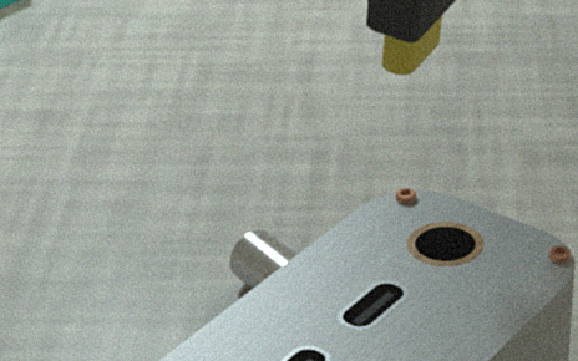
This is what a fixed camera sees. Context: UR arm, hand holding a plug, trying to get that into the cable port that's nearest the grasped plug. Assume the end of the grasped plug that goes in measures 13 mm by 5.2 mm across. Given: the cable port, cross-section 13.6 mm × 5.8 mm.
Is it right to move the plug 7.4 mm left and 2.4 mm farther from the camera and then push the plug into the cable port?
No. Tilt the plug's rear end 6 degrees left and 5 degrees farther from the camera, pivoting on its bottom. Turn it 10 degrees clockwise, as seen from its rear end. Then make that move, and push it straight in.

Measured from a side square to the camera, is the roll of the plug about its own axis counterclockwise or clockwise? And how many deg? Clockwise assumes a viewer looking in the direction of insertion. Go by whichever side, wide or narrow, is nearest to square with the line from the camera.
22 degrees clockwise

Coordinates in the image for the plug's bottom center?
(410, 54)

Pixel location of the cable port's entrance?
(373, 304)

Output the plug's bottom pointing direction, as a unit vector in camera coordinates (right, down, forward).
[-0.12, 0.71, 0.70]

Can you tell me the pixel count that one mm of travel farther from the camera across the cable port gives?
3.5

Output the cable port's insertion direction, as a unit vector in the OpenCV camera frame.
[-0.02, 0.76, 0.64]

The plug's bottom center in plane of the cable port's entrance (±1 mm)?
no

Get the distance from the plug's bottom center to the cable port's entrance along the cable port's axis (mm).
49.6

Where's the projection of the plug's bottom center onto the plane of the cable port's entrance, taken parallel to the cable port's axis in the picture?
(415, 312)
